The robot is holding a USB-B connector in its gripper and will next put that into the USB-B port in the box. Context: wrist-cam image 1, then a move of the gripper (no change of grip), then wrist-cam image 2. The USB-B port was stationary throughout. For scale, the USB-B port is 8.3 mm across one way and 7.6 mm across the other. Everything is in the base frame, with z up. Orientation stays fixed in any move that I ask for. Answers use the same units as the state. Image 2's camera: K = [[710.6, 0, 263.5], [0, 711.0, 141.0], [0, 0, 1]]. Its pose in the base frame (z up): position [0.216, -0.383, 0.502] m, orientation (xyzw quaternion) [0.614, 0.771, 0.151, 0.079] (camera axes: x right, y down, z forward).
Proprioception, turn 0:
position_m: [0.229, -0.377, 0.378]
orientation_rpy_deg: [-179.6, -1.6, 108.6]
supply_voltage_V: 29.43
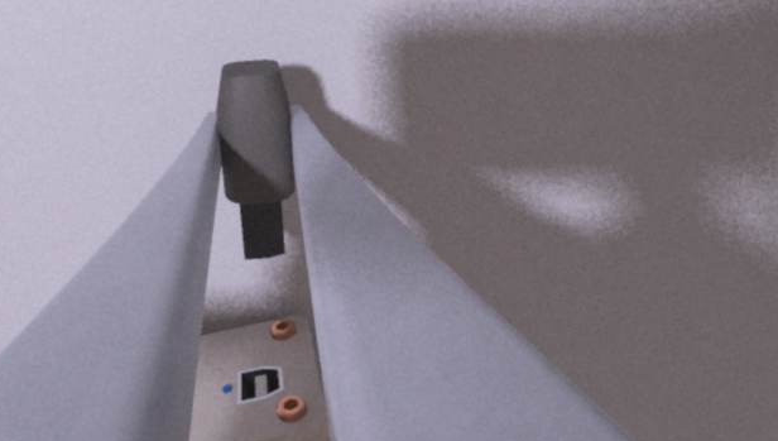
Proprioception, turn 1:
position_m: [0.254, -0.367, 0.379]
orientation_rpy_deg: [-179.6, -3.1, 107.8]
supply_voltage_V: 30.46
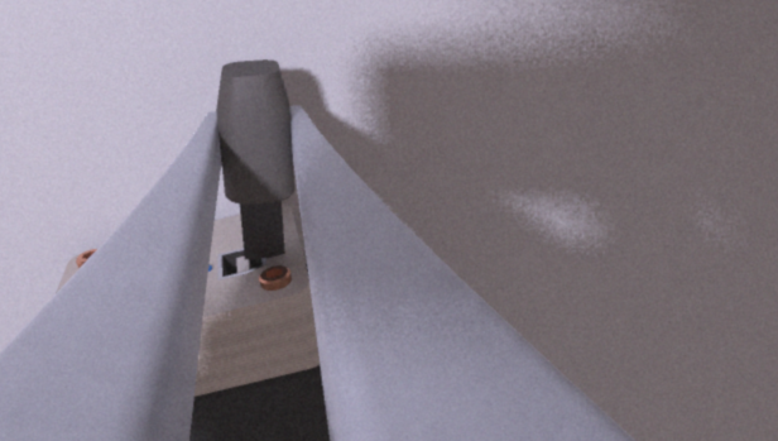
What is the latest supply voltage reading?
30.46 V
